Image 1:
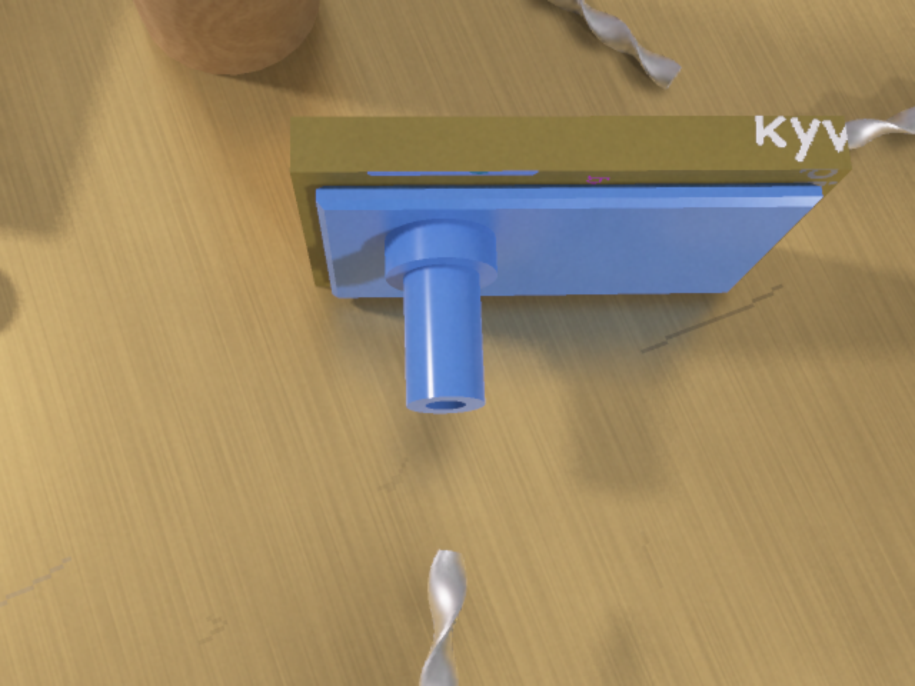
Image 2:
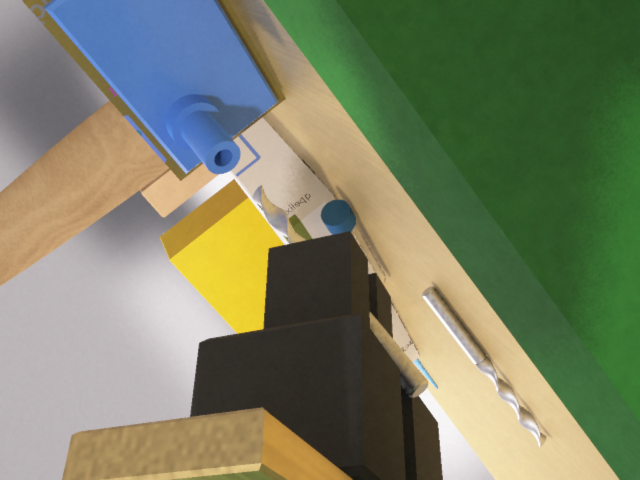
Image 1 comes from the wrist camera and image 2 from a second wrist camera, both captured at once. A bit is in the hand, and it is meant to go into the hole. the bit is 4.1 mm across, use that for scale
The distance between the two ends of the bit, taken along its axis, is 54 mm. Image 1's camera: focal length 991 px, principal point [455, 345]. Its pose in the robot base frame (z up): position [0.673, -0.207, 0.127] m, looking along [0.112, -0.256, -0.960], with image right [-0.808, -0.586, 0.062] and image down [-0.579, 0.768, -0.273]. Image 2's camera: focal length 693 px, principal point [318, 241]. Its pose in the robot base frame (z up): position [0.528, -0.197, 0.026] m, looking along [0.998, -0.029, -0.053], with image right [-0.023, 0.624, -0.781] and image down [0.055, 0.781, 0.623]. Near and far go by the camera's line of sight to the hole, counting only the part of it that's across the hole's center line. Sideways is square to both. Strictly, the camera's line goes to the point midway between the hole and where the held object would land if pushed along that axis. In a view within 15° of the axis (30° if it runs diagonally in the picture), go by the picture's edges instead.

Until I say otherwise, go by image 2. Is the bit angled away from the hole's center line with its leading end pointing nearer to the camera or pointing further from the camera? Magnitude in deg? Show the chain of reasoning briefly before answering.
If it were straight, the bit would be seen about 44° from end-on
It's seen about 51° from end-on
Its rear end leans 51 - 44 = 7° further from the camera, so its leading end points nearer to the camera
Answer: Nearer, 7 deg
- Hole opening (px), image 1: [445, 405]
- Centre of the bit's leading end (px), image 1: [450, 552]
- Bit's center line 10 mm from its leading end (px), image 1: [441, 652]
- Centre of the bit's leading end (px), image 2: [257, 193]
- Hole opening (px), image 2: [223, 158]
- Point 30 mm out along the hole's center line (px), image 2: [287, 235]
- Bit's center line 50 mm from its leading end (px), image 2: [404, 371]
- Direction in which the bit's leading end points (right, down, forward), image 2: [-0.54, -0.64, 0.54]
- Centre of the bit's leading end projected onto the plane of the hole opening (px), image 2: [226, 155]
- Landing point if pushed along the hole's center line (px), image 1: [445, 406]
